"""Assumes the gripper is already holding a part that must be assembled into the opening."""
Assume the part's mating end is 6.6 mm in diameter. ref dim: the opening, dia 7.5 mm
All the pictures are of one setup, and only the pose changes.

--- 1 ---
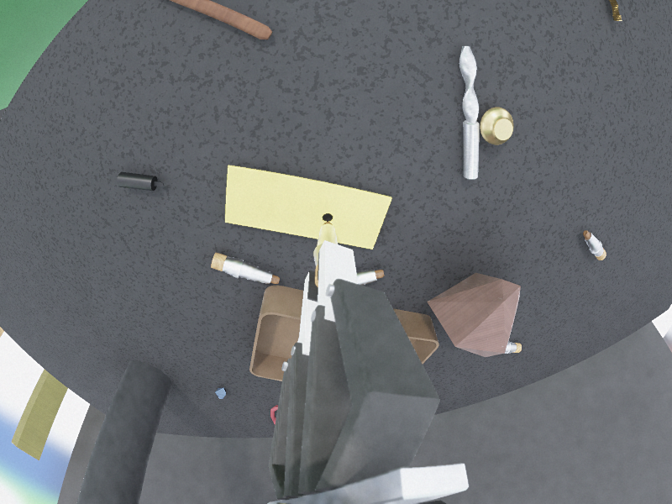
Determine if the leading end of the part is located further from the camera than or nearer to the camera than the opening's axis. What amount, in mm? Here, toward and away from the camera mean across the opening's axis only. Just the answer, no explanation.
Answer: 0.0 mm
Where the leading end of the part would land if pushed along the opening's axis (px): [327, 218]
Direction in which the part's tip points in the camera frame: [0.01, -0.61, 0.79]

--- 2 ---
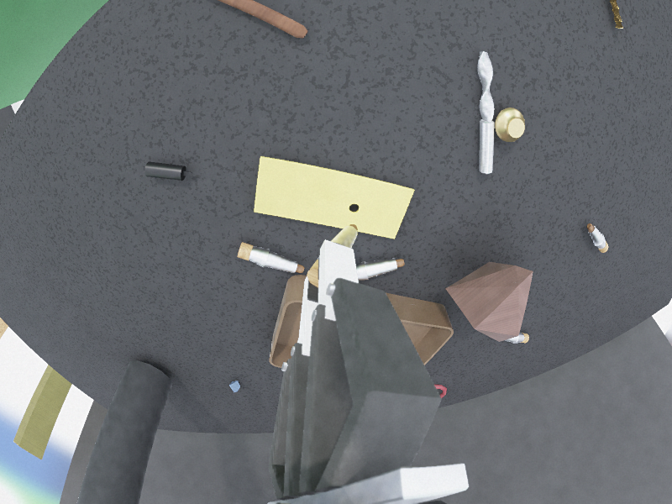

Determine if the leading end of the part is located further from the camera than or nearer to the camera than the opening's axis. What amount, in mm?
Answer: 0.0 mm
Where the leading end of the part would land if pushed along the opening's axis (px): [351, 209]
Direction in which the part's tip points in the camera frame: [0.40, -0.55, 0.73]

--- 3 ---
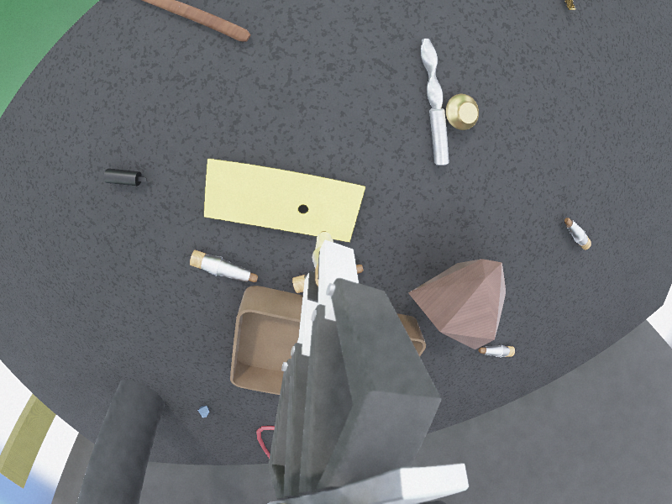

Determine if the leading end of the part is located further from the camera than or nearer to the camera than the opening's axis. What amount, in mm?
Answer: Further, 11.9 mm
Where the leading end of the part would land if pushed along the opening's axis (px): [323, 225]
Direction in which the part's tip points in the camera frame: [-0.04, -0.49, 0.87]

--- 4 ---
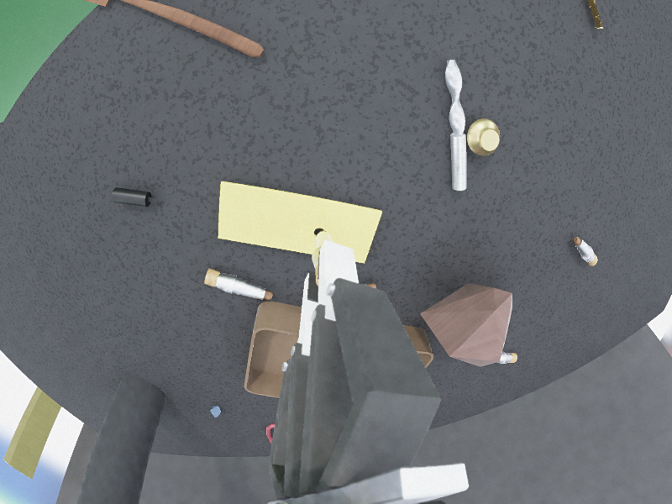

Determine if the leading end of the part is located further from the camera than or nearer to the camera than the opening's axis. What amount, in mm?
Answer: Nearer, 2.6 mm
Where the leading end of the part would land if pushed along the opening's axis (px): [323, 229]
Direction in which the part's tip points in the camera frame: [-0.06, -0.49, 0.87]

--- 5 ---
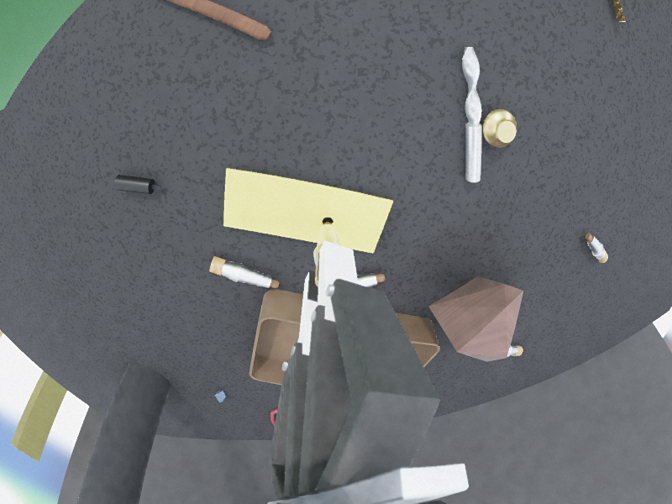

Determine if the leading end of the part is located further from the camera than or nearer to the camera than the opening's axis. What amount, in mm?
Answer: Nearer, 0.1 mm
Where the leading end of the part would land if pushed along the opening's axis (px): [327, 221]
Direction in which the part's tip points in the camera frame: [0.00, -0.61, 0.79]

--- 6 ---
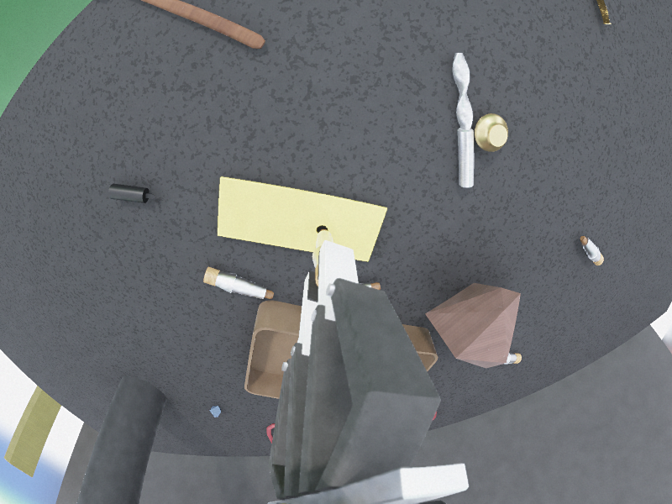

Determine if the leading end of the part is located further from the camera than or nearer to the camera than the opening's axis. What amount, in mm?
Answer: Further, 1.0 mm
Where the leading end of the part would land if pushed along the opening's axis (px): [323, 231]
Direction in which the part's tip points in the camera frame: [-0.04, -0.51, 0.86]

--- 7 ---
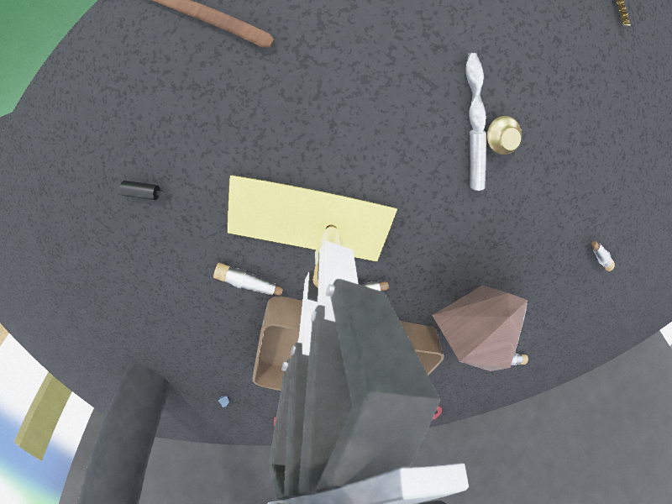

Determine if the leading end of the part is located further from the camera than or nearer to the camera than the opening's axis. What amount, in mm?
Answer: Nearer, 1.8 mm
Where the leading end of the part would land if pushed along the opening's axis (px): [332, 227]
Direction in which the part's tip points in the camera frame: [0.08, -0.56, 0.83]

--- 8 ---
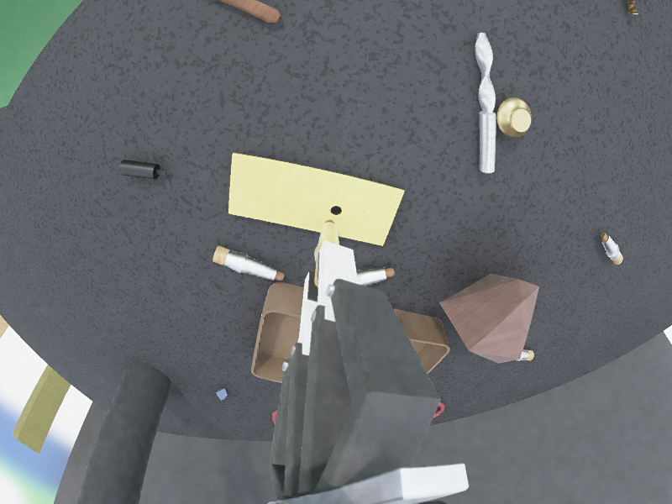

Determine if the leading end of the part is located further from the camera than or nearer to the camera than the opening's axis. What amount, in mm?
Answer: Further, 7.8 mm
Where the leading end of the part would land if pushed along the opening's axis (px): [329, 221]
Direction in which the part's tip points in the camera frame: [0.04, -0.64, 0.77]
